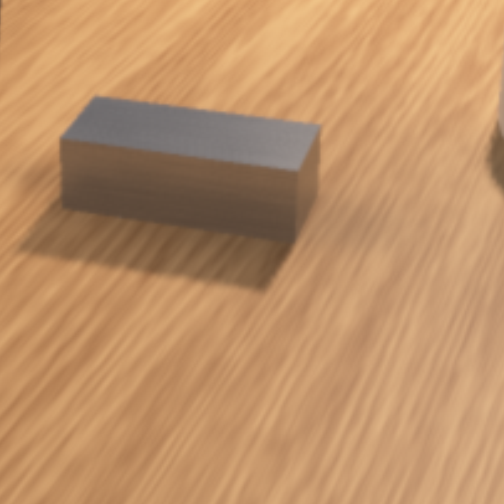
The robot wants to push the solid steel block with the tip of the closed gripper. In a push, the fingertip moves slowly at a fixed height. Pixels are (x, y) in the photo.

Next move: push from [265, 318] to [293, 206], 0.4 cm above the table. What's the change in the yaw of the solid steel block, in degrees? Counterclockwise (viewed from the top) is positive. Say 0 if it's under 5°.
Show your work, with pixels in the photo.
In the photo, it goes mostly up.
The center of mass is at [191, 166]. Projected to the push's height, it's at [191, 185].
The push's line passes right of the center of mass.
Pushing up, right of the center of mass, turns it counterclockwise.
Answer: 21
